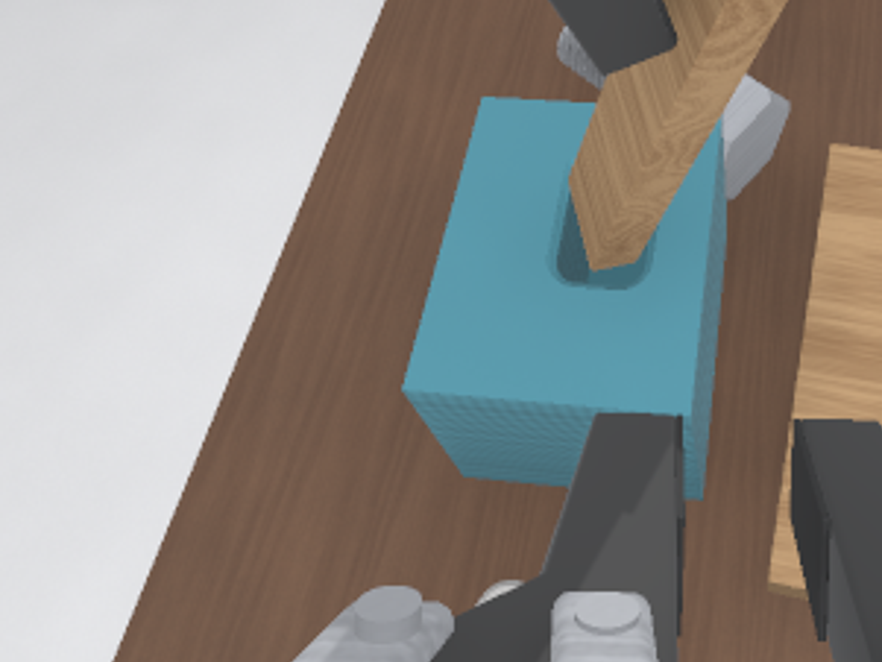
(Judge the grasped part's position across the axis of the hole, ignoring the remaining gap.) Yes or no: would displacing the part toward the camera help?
No
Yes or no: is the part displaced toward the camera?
Yes
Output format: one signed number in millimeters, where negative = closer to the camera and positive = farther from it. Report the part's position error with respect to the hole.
-2.1
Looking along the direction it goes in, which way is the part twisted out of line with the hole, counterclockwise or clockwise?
It's twisted 24° counterclockwise out of line.
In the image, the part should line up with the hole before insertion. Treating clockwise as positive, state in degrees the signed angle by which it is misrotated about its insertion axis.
-24°
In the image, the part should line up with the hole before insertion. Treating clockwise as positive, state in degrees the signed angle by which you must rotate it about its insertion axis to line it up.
+24°
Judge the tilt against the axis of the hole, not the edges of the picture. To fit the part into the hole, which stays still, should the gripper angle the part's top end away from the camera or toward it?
Angle the top end 9 degrees away from the camera.
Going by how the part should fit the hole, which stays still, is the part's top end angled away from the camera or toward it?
The top end is angled 9 degrees toward the camera.
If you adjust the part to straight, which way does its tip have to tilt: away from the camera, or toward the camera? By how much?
Toward the camera, 9 degrees
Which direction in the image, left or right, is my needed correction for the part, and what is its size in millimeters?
Right, 1.0 mm
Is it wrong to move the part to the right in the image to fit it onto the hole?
No
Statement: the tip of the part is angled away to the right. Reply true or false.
false
